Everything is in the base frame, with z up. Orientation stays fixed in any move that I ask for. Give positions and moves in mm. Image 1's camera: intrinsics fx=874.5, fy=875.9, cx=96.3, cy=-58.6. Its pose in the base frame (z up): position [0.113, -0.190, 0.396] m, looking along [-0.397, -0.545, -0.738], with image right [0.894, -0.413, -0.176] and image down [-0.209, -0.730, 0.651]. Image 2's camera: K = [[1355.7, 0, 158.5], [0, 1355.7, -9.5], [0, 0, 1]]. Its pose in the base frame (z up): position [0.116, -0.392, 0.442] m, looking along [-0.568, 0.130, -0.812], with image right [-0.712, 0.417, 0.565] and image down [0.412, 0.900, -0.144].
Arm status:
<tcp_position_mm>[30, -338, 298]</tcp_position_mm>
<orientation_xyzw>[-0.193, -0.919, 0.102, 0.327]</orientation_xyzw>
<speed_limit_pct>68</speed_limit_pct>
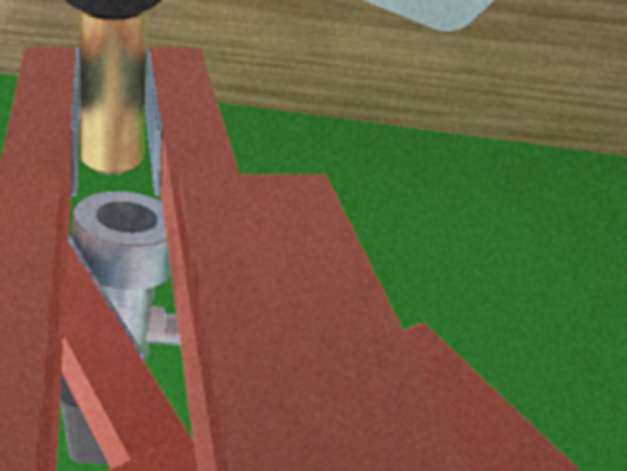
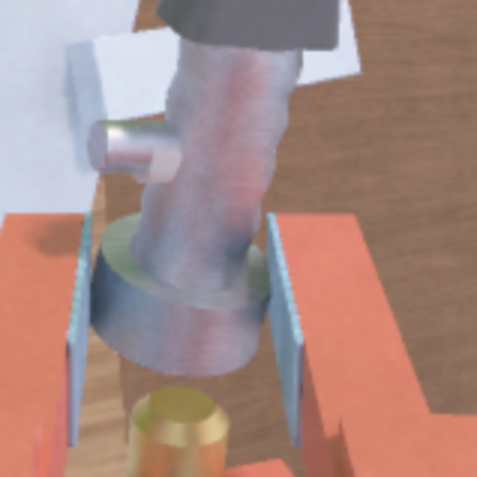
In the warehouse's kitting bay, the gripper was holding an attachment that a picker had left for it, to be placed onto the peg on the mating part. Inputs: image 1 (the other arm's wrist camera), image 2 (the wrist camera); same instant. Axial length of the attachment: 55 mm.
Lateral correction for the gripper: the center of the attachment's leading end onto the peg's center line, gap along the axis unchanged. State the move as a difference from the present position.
[-3, 1, 0]
